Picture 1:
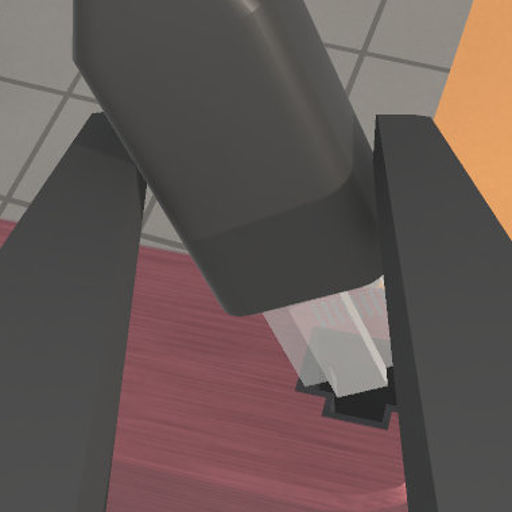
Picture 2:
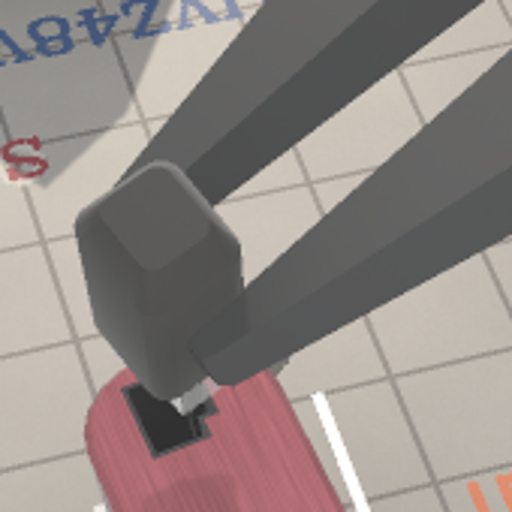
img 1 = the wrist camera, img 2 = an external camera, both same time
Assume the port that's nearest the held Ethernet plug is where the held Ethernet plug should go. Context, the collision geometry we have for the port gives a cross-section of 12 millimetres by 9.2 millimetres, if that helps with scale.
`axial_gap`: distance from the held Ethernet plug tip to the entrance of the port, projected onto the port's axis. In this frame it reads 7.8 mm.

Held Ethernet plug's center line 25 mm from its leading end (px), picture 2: [166, 300]
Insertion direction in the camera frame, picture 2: [0.06, 0.60, 0.79]

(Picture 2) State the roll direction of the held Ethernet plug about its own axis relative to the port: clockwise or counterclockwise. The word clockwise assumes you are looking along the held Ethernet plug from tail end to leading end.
Counterclockwise
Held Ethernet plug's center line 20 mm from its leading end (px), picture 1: [287, 207]
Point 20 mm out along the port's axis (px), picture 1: [369, 245]

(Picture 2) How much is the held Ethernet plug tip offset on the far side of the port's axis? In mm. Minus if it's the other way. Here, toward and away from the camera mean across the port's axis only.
0
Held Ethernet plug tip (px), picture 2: [176, 368]
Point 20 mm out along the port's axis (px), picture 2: [138, 317]
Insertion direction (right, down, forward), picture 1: [0.06, 0.75, 0.66]
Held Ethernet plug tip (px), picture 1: [360, 348]

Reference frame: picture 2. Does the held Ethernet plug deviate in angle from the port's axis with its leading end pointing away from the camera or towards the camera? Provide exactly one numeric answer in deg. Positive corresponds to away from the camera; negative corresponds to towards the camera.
20
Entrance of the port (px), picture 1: [367, 370]
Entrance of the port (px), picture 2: [165, 412]
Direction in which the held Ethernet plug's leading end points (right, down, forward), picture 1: [0.39, 0.75, 0.53]
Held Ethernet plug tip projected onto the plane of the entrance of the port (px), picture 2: [186, 405]

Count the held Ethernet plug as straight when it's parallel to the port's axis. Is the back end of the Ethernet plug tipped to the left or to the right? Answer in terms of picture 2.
right

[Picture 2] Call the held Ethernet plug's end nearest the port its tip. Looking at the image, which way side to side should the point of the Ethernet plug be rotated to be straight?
Right
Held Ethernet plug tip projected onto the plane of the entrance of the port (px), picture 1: [360, 393]
